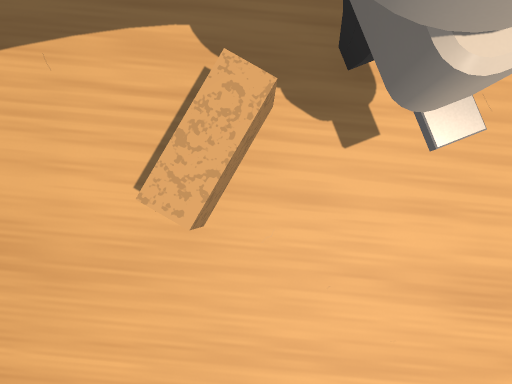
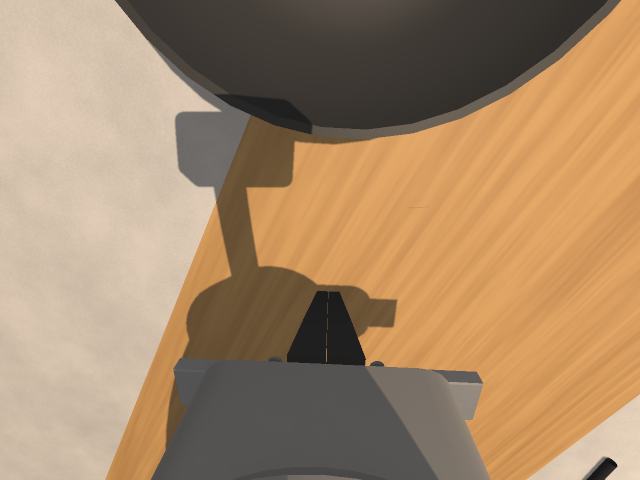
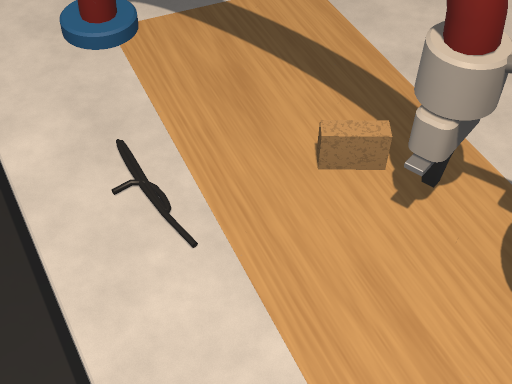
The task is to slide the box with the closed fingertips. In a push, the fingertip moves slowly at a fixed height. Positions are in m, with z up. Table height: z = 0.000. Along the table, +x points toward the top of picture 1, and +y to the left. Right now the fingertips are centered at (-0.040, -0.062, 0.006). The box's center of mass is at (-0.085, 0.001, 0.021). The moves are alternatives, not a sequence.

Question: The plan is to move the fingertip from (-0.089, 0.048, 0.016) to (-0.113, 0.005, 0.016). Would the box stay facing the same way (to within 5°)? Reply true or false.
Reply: false

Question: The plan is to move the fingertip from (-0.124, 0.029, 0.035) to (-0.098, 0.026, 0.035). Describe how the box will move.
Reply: It slides, and turns clockwise by about 20° (seen from above).

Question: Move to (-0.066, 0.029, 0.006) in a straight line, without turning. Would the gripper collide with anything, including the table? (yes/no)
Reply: yes
